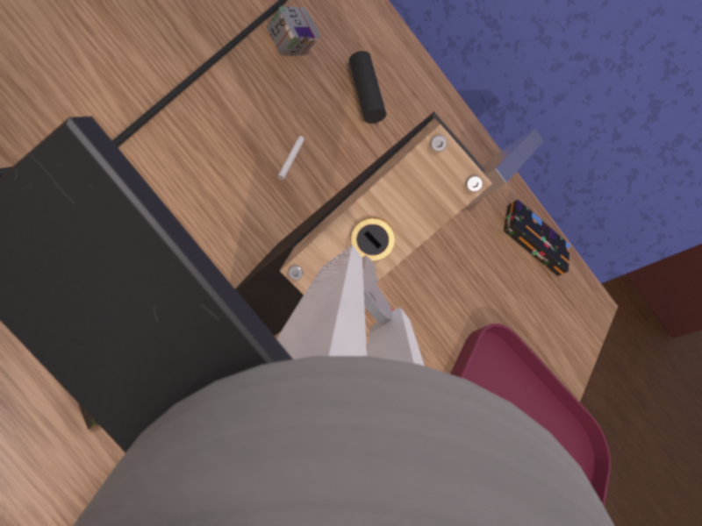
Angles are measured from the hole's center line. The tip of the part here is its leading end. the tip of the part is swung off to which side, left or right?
left
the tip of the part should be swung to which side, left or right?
right
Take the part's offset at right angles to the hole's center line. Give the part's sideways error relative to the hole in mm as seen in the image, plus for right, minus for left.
+0.7 mm
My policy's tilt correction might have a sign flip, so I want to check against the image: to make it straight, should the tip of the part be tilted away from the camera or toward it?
The tip should be tilted toward the camera.
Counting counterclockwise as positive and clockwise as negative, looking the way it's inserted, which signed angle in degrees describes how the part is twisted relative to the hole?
-7°
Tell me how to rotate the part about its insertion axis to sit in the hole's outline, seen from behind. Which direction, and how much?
Counterclockwise, 7 degrees
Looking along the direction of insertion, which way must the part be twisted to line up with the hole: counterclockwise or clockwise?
counterclockwise
